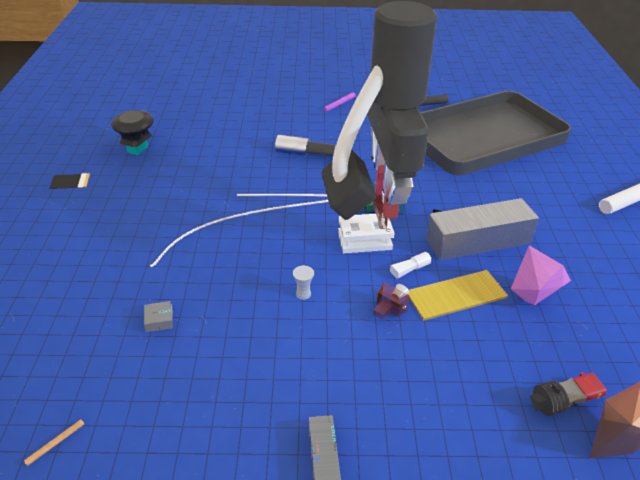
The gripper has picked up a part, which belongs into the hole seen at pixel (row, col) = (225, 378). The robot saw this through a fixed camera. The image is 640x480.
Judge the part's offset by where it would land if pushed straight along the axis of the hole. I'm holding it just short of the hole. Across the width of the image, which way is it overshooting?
To the right.
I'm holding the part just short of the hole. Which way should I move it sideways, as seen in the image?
Left.
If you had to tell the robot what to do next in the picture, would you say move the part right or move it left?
I'd say move it left.
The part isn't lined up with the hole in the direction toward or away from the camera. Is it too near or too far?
Too near
